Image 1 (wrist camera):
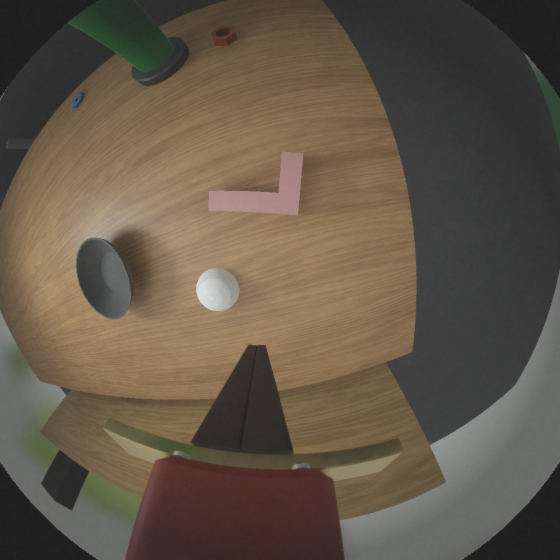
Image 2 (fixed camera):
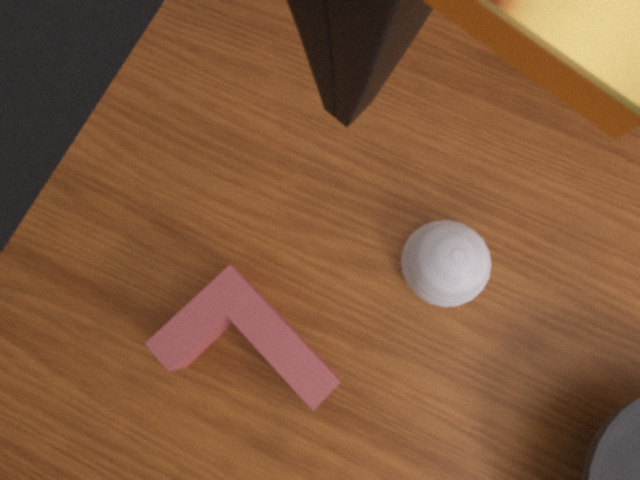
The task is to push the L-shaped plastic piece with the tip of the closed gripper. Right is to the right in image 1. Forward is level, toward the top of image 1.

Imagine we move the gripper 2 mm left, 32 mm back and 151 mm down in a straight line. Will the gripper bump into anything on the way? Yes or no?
No
